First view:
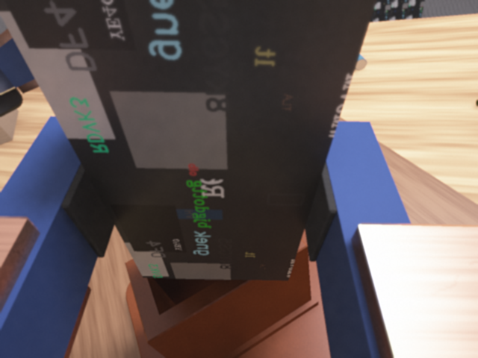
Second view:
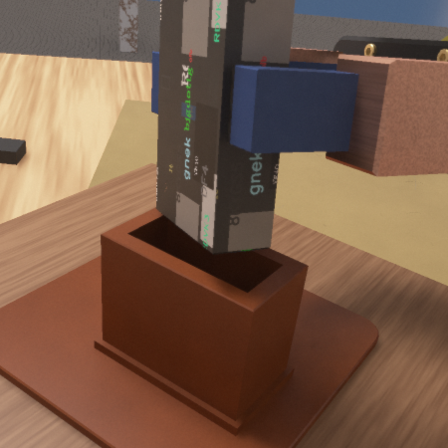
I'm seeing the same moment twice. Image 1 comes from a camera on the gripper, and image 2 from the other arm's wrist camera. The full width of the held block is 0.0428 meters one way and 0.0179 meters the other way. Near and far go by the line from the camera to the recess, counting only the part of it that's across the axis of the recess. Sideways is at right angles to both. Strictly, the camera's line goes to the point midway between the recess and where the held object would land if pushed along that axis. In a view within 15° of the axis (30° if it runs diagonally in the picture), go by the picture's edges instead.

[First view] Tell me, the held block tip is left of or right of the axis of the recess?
Right
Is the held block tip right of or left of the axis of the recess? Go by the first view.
Right
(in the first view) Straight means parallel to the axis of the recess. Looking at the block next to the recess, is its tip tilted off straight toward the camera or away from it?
Its tip is tilted off away from the camera.
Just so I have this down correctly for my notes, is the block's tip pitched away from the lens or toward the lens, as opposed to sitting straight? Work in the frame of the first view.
Away
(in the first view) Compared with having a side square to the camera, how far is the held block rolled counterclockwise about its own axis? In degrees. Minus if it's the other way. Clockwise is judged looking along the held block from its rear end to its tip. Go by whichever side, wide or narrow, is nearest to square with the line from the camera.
-8
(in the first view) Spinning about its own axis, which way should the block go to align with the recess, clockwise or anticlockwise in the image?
It should go anticlockwise.
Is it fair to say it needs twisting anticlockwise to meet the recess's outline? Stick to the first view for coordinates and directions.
Yes
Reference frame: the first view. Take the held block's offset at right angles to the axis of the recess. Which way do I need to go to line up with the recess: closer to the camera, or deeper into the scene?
Deeper into the scene.
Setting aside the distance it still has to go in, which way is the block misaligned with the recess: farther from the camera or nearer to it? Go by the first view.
Nearer
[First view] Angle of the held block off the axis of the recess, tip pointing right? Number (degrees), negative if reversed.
-9
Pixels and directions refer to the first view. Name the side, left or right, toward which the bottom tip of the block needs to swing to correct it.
right
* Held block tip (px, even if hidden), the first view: (217, 252)
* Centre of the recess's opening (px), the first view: (211, 254)
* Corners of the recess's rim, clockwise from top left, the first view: (143, 266), (254, 205), (283, 242), (159, 315)
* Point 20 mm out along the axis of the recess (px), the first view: (194, 218)
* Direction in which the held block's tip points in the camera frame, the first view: [-0.01, 0.65, 0.76]
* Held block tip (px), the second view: (208, 228)
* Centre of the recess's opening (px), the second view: (204, 249)
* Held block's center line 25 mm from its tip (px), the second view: (213, 144)
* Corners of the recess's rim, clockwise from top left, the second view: (127, 233), (168, 212), (283, 264), (247, 293)
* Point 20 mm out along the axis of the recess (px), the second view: (210, 188)
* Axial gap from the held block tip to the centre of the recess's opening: 5 mm
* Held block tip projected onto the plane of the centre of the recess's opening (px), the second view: (207, 242)
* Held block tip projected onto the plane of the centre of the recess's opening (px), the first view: (221, 260)
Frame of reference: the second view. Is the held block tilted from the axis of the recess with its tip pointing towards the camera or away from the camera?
Towards
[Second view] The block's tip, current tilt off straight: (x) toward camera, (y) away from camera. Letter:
x
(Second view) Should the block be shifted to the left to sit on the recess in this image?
Yes
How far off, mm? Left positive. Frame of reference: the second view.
-1 mm
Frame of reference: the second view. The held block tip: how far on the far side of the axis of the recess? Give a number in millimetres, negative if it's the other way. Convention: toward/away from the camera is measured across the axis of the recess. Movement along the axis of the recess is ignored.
+4
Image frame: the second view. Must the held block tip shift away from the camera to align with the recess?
No
